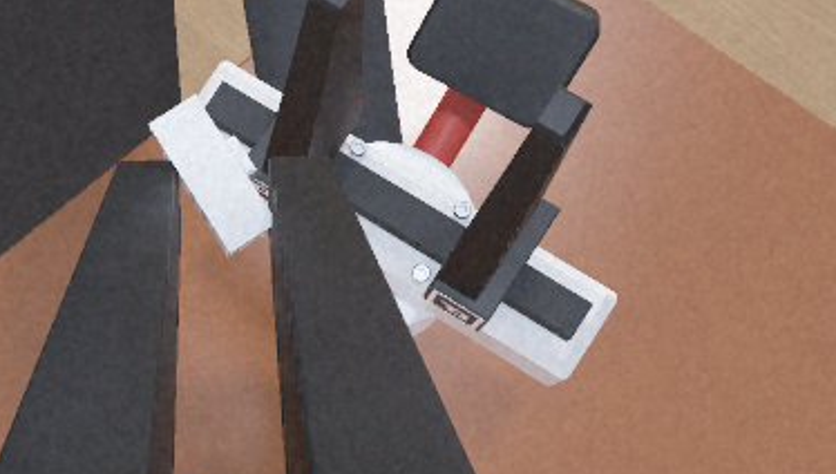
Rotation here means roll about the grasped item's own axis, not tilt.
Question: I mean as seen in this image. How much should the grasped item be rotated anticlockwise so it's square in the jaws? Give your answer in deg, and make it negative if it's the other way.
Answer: -31

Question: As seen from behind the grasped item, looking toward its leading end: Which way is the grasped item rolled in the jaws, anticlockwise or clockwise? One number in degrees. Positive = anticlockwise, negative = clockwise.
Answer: 31

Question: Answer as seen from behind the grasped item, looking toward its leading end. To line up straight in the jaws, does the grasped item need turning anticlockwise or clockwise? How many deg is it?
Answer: Clockwise, 31°

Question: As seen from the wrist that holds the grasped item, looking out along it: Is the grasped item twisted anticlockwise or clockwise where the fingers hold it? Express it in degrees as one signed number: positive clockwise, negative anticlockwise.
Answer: -31
